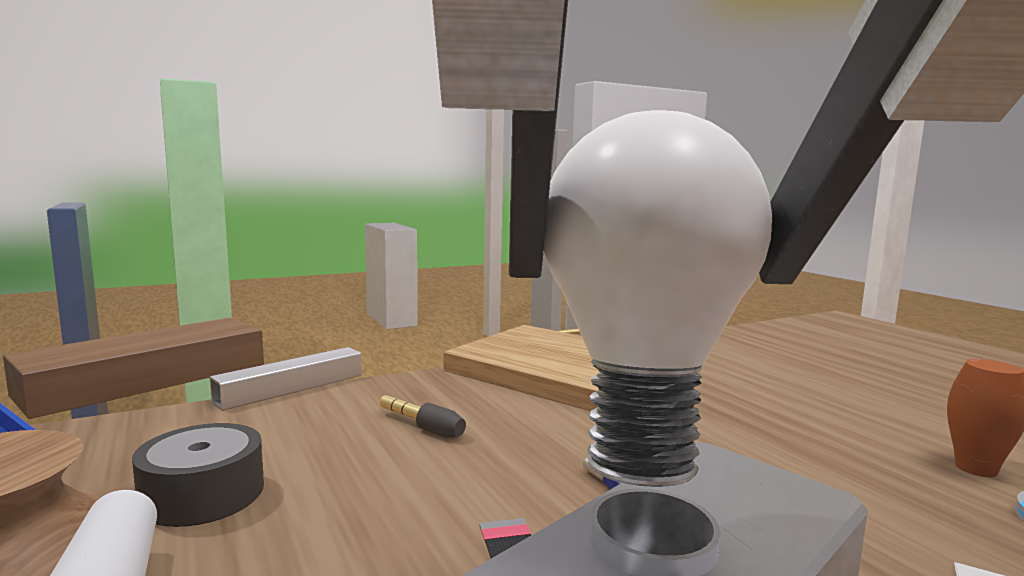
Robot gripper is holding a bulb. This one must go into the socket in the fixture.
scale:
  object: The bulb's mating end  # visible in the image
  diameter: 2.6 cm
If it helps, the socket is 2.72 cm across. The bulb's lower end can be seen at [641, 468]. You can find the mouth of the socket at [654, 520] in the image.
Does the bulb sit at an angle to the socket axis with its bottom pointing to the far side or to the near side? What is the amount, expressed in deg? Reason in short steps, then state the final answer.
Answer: If it were straight, the bulb would be seen about 64° from end-on
It's seen about 72° from end-on
Its tail end leans 72 - 64 = 8° to the far side, so its bottom points to the near side
Final answer: Near side, 8 deg

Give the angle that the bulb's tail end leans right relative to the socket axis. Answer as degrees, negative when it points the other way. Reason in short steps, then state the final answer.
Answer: Bottom at [641, 468]
50 mm back along its center line: [650, 255]
If it were straight, that would be at [655, 257]
The difference has a component of 5.7 px left
At about 4.55 px/mm, that's 5.7 / 4.55 = 1.3 mm
Its tail end leans asin(1.3 / 50) = 1° that way, so its bottom points right
Final answer: -1

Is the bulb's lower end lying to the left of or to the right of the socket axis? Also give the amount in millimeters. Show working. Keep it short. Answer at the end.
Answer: Bottom at [641, 468], socket at [654, 520]
Gap along the axis ≈ 12.9 mm
Pushed straight in, it lands at [638, 518]
Its miss has a component of 16.3 px left
Scale that way ≈ 4.33 px/mm
Offset = 16.3 / 4.33 = 3.8 mm
Final answer: Left, 3.8 mm

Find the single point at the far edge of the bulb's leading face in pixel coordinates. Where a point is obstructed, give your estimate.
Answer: [643, 453]

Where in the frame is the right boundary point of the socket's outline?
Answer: [713, 529]

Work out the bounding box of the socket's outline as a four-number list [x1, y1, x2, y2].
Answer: [596, 491, 713, 555]

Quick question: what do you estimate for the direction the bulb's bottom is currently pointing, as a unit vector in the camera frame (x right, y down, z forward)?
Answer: [-0.03, 1.00, 0.05]

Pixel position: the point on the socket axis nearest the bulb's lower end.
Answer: [657, 470]

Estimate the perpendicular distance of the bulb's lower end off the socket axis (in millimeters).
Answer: 3.8 mm
